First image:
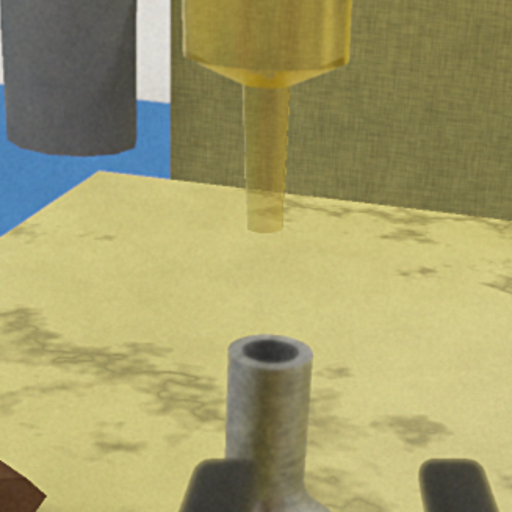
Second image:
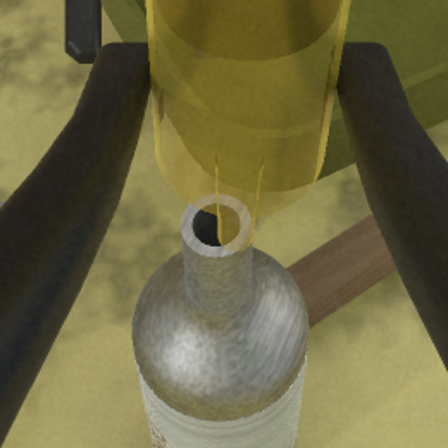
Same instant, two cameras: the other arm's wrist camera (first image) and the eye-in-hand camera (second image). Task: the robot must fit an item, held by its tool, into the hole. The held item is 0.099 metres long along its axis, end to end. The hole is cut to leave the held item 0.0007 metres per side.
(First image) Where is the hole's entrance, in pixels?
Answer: [270, 351]

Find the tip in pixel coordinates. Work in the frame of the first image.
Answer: [264, 227]

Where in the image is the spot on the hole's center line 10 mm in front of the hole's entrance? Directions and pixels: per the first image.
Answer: [274, 274]

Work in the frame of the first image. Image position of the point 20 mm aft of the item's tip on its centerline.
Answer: [266, 60]

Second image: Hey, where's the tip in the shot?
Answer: [235, 236]

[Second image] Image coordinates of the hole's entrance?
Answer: [216, 224]

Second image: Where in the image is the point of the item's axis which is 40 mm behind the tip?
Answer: [246, 26]

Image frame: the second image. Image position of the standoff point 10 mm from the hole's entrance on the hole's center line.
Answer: [214, 187]

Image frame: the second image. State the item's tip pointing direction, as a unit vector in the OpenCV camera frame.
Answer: [-0.04, 0.68, 0.73]

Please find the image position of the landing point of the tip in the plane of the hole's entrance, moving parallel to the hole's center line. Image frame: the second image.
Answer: [236, 282]

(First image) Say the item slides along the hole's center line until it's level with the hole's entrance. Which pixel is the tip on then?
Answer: [260, 321]

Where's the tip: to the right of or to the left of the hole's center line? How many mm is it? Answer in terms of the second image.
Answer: Right, 3 mm

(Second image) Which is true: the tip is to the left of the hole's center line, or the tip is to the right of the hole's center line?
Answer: Right

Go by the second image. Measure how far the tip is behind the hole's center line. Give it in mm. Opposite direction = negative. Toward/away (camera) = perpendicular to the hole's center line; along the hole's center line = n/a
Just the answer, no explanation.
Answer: -9

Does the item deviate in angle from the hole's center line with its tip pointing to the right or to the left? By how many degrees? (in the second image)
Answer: Left, 2 deg

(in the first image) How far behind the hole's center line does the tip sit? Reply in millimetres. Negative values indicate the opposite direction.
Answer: 9
